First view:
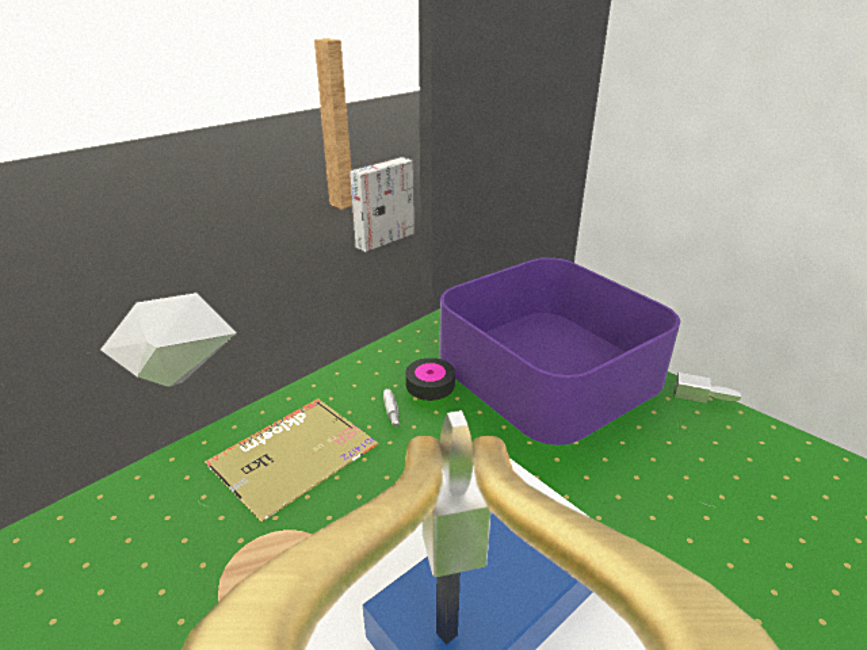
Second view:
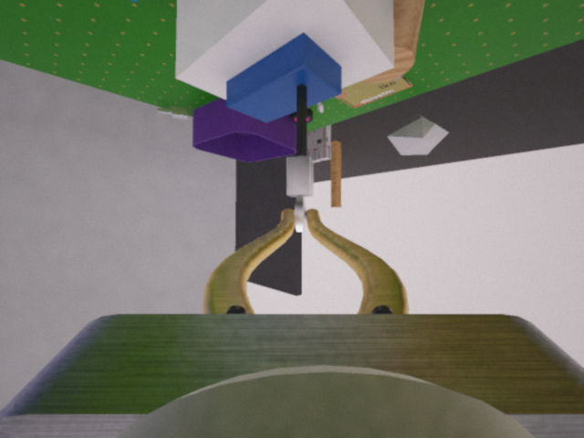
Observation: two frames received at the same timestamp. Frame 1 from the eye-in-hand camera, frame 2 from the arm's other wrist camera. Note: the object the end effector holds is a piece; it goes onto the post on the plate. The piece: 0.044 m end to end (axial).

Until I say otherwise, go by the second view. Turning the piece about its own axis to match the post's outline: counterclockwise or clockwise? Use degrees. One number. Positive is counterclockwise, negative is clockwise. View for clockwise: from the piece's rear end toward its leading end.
27
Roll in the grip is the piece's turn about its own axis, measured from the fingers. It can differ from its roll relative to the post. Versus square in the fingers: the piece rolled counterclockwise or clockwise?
Counterclockwise
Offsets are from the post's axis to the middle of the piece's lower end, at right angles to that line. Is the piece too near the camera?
Yes
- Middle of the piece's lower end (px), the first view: [453, 549]
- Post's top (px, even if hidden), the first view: [449, 538]
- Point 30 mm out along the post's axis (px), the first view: [450, 456]
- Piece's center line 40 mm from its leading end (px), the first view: [457, 431]
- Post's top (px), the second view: [301, 156]
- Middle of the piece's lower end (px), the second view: [300, 159]
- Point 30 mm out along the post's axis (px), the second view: [301, 204]
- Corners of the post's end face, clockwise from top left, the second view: [295, 156], [302, 154], [307, 156], [301, 157]
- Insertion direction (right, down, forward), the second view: [0.00, -1.00, 0.04]
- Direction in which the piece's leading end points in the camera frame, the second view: [0.00, -1.00, 0.04]
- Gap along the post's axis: 3.3 mm
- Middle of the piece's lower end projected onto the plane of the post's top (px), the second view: [300, 153]
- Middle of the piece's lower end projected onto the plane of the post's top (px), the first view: [453, 557]
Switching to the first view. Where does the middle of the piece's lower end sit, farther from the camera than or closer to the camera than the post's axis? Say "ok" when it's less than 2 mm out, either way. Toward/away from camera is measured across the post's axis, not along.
Closer
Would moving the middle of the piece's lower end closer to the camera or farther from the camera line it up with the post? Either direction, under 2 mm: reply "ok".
Farther
